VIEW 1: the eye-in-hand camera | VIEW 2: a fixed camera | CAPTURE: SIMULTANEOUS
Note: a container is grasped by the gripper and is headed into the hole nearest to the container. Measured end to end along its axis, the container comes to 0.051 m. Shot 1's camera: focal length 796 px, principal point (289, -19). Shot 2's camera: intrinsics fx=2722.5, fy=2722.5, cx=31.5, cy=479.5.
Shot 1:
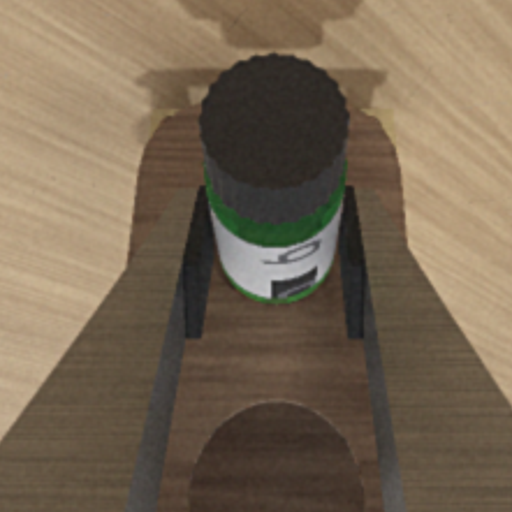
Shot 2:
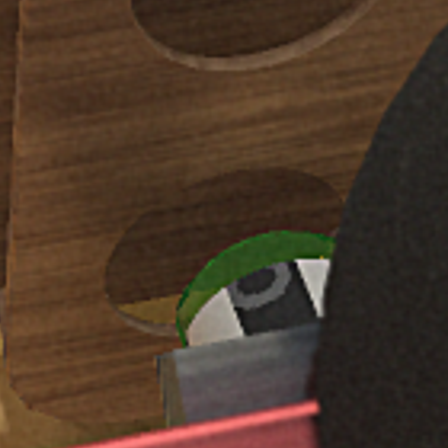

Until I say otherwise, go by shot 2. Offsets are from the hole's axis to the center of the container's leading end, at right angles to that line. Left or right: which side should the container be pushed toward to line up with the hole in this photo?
left
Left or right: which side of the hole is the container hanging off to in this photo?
right
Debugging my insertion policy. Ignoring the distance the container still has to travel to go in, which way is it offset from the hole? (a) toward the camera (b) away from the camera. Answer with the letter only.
a
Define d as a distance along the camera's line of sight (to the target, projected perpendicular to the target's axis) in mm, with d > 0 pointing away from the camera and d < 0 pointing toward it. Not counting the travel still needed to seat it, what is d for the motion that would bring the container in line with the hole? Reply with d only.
7
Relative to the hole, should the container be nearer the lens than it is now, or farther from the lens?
Farther
